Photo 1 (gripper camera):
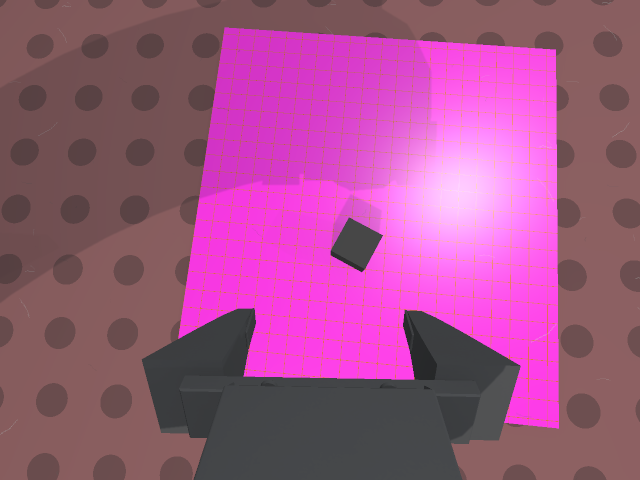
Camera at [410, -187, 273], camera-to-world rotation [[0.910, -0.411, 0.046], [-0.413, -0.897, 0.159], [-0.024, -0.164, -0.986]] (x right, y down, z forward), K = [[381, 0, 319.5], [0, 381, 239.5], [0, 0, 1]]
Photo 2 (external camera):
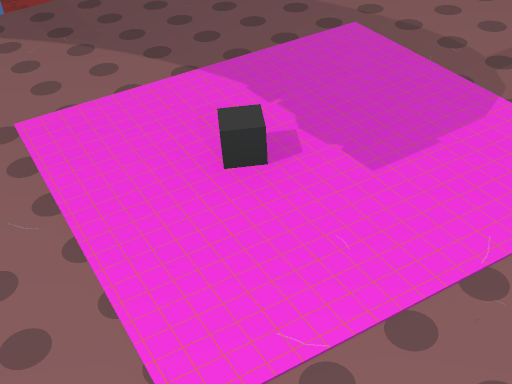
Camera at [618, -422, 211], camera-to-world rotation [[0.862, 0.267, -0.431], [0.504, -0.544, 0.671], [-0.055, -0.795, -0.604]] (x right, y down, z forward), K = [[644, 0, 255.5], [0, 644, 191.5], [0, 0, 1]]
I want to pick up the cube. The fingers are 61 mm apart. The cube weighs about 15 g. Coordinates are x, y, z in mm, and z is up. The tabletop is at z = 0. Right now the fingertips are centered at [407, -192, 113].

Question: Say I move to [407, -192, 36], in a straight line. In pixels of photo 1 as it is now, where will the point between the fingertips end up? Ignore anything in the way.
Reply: [329, 312]

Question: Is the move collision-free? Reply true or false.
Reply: true

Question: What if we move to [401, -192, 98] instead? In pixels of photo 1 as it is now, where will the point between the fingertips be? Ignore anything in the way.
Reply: [315, 322]

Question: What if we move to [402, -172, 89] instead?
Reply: [302, 281]

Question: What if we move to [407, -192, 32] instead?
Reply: [329, 312]

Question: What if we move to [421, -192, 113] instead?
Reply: [360, 302]
